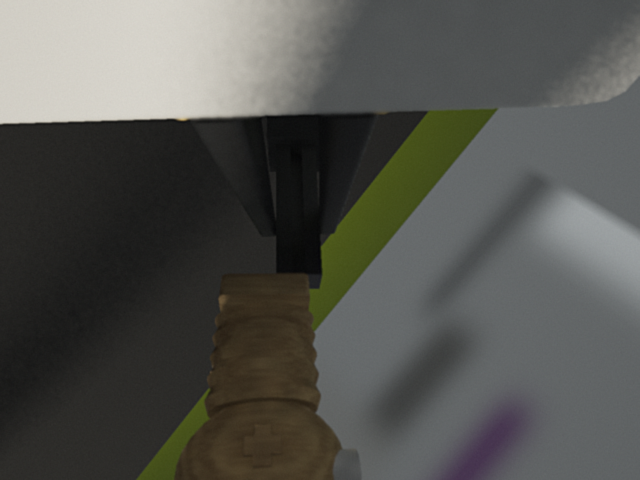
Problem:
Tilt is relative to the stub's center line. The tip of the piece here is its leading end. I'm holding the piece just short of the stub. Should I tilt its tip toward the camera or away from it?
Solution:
Toward the camera.
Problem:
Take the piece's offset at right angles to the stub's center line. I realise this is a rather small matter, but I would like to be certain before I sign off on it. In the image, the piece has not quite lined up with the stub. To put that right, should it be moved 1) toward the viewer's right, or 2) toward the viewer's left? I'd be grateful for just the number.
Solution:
1
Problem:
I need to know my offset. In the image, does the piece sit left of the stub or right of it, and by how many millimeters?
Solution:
Left of it, 11 mm
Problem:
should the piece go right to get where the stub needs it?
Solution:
yes
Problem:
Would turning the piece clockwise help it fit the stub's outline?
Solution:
No.
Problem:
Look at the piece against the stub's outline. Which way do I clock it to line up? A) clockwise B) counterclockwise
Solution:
B
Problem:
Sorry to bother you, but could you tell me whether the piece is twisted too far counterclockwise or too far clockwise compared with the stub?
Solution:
Clockwise
